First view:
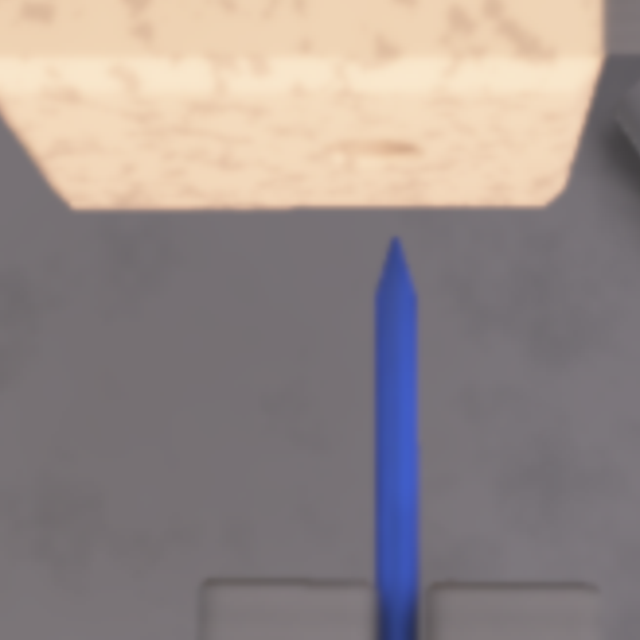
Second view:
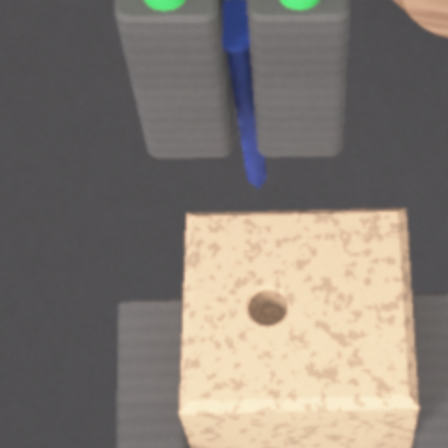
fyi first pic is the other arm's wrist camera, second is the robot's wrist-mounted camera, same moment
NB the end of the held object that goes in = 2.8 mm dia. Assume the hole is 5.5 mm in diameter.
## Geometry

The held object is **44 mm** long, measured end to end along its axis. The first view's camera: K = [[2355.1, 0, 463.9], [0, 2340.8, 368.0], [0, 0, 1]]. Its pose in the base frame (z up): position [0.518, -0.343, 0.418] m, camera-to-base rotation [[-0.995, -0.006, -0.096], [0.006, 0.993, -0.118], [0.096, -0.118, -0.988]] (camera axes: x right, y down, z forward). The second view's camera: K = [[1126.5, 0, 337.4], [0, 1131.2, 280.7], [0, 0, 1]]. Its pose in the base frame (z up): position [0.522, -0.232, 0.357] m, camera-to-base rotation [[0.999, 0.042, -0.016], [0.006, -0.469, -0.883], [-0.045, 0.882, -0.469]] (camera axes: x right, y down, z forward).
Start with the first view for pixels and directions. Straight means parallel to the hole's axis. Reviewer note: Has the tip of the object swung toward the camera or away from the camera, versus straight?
The tip has swung 8° away from the camera.
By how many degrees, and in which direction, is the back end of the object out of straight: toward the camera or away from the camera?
8°, toward the camera
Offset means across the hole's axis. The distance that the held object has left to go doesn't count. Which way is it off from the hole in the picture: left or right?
Right
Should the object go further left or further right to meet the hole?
left
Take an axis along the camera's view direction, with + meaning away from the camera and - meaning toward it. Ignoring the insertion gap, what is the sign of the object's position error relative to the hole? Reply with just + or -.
+
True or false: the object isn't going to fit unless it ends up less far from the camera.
True
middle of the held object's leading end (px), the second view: (258, 187)
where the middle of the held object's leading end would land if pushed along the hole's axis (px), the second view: (259, 191)
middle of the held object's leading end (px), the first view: (395, 236)
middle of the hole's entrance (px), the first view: (370, 152)
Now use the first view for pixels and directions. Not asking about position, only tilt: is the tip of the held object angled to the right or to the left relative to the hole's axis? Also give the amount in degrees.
0°
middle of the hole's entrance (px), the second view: (268, 306)
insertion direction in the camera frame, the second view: [0.00, 0.45, 0.89]
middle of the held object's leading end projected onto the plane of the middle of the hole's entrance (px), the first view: (395, 218)
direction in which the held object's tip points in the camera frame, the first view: [-0.01, -0.96, 0.27]
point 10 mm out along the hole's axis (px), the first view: (370, 327)
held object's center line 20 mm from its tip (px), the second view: (249, 123)
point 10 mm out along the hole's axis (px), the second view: (264, 272)
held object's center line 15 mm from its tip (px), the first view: (396, 464)
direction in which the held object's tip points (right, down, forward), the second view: [-0.01, 0.33, 0.94]
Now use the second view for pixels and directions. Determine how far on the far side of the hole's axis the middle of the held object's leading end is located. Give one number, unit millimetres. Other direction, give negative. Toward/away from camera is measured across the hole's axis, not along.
18.3
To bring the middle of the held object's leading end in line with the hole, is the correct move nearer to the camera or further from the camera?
nearer
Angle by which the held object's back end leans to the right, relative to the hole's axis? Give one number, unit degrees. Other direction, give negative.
-1
